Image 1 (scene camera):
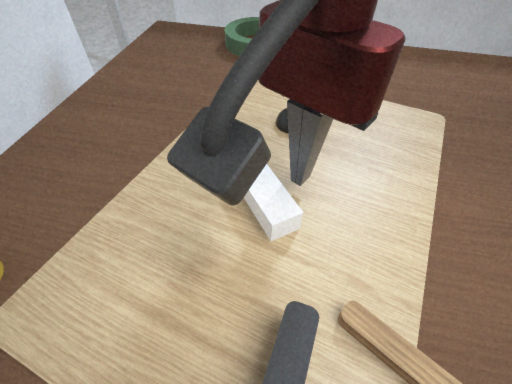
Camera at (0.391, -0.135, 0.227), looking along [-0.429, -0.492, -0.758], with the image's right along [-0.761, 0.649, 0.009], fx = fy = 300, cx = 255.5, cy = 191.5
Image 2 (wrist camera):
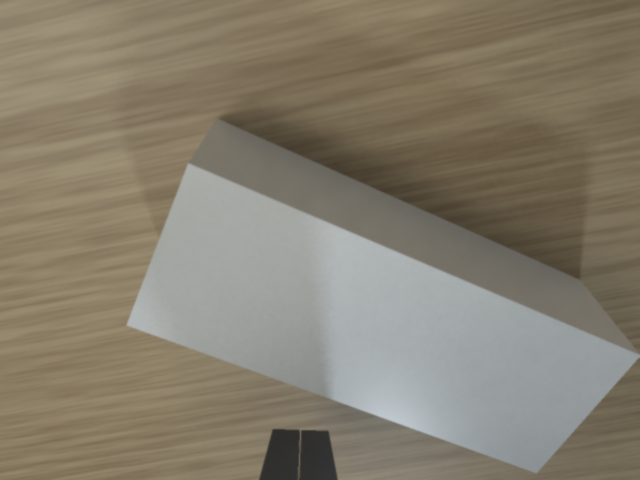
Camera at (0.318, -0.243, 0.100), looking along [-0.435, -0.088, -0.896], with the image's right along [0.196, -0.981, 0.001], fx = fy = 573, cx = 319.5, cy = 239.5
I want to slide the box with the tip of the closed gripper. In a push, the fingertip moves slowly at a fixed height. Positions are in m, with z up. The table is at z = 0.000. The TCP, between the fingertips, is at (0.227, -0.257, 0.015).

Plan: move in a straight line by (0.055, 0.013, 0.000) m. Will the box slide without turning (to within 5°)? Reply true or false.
false
